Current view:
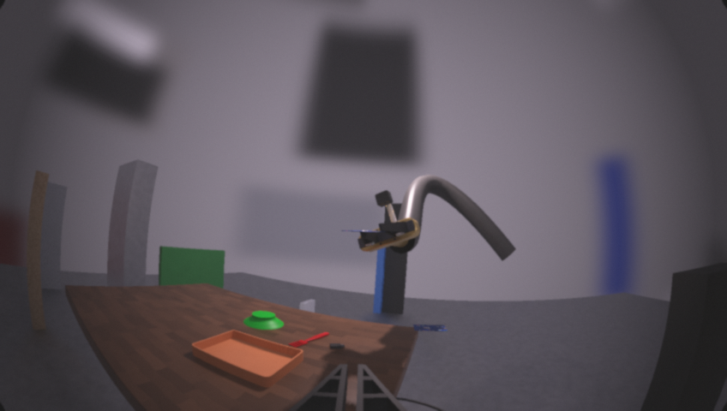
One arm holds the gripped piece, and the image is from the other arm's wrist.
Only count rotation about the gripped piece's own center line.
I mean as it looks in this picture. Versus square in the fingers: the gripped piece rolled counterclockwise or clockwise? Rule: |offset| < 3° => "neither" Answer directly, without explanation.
clockwise
